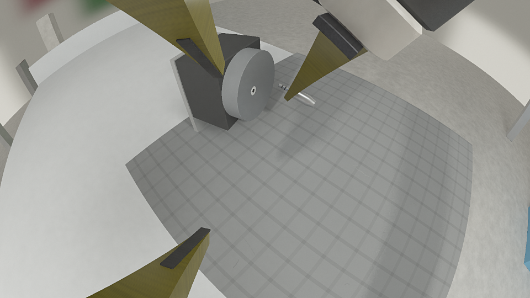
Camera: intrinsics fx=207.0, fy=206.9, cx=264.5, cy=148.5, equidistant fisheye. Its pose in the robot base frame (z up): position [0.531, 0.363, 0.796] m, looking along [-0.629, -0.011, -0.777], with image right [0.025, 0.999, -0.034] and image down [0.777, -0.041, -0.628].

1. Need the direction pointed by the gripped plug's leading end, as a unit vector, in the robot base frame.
[-0.62, -0.77, 0.15]
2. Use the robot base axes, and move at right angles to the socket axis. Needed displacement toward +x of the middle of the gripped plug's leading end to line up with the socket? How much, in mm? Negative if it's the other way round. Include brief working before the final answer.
Move toward the bottom of the picture ≈ 11.8 mm, along [0.53, -0.31, -0.79]
Move away from the viewer ≈ -21.2 mm, along [-0.68, 0.39, -0.61]
x: 11.8 × 0.53 + -21.2 × -0.68 = 20.7 mm
=> +20.7
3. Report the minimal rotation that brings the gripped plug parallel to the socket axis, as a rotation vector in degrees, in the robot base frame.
[7, -4, 8]
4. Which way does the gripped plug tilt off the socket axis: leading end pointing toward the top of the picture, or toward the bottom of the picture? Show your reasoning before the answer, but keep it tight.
Leading end at (278, 84)
30 mm back along its center line: (304, 99)
If it were straight, that would be at (307, 93)
The difference has a component of 6.5 px toward the bottom of the picture
At about 1.05 px/mm, that's 6.5 / 1.05 = 6.2 mm
Its rear end leans asin(6.2 / 30) = 12° that way, so its leading end points toward the top of the picture
=> Up
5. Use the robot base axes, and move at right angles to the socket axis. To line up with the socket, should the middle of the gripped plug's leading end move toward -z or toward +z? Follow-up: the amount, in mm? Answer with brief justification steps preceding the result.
Move toward the bottom of the picture ≈ 11.8 mm, along [0.53, -0.31, -0.79]
Move away from the viewer ≈ -21.2 mm, along [-0.68, 0.39, -0.61]
z: 11.8 × -0.79 + -21.2 × -0.61 = 3.6 mm
=> 3.6 mm +z
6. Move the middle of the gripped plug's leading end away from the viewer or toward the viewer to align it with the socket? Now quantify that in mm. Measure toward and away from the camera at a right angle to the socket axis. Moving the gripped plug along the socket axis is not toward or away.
21.2 mm toward
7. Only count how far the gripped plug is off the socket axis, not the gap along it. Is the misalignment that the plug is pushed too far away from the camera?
Yes
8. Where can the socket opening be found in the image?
(253, 90)
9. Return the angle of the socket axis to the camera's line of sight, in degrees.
63
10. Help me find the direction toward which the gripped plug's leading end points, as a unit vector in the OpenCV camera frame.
[-0.79, -0.54, 0.28]
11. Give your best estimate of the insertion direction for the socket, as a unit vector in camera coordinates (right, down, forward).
[-0.88, -0.35, 0.32]
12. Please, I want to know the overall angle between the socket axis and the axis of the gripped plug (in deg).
12
